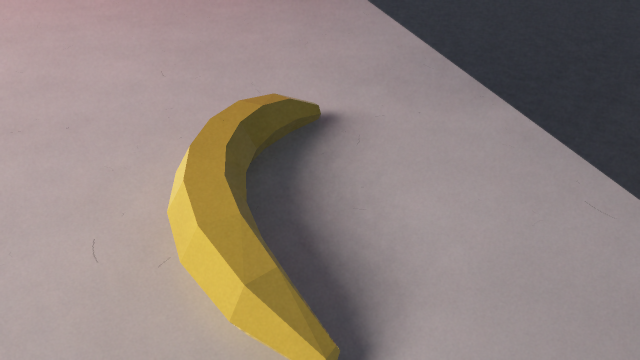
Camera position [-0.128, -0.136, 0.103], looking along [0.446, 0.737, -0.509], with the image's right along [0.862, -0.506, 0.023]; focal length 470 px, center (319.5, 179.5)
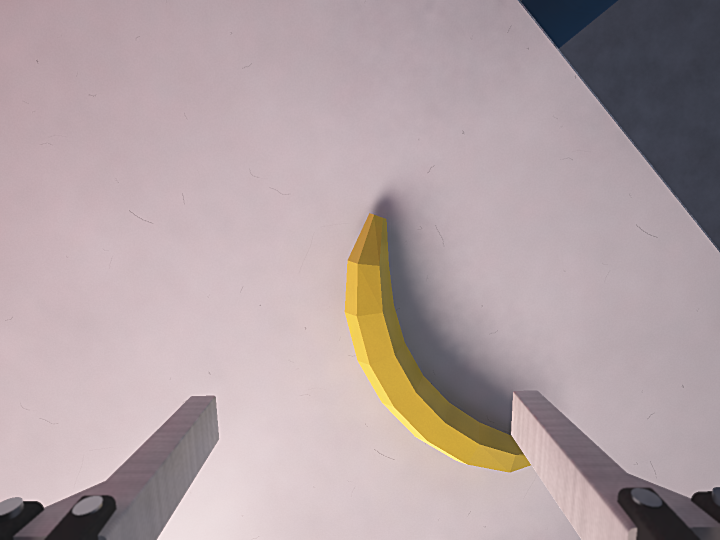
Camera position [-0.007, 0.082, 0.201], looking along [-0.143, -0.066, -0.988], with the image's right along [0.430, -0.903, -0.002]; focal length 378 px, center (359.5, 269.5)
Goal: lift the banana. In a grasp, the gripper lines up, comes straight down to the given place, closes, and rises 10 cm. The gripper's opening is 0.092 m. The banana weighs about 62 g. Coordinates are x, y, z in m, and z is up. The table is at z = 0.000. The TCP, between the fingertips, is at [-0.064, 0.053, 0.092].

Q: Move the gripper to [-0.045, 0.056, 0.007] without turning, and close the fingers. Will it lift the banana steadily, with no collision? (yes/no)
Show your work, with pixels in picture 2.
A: Open fingertips: [286, 297] and [461, 294]
Their height above the table: 0.007 m
Way in: clear.
The fingers overlap it by 0.015 m from their tips.
Width at the pads: 0.025 m
Once gripped, the pads press on it about 10° from head-on.
Weight: about 62 g
Center of mass: [418, 377], 0.049 m horizontally from the middle of where it's gripped
The pads can hold that.
Answer: yes
